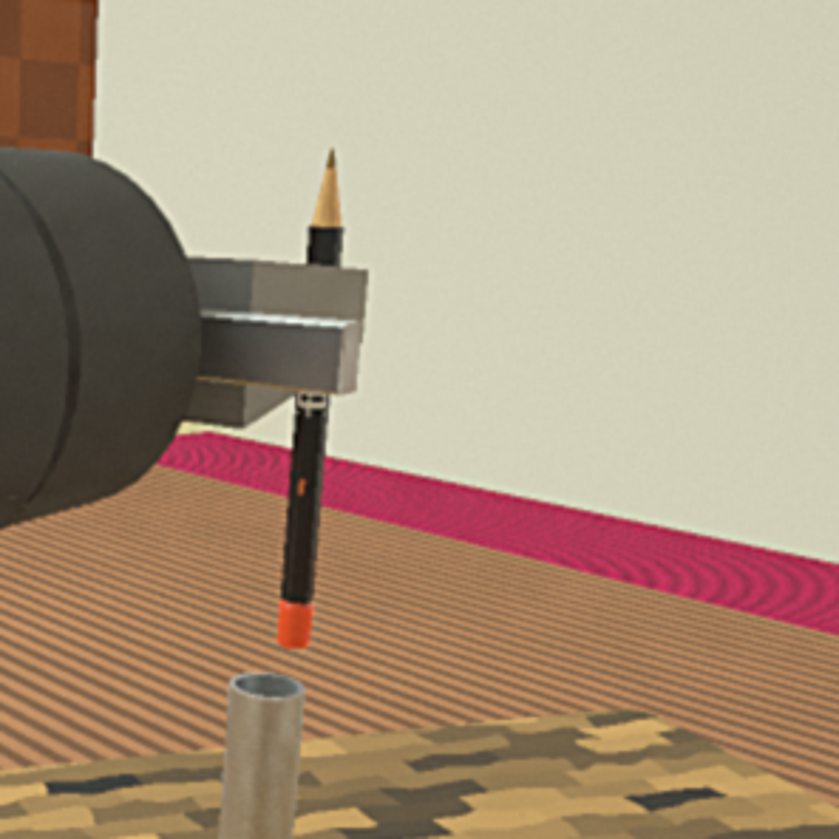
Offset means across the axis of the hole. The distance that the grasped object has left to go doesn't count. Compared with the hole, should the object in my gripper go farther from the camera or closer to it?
It should go closer to the camera.
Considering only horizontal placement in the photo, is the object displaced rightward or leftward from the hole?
It's displaced rightward.
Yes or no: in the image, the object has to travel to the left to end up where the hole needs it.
Yes
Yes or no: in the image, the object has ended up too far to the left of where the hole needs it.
No
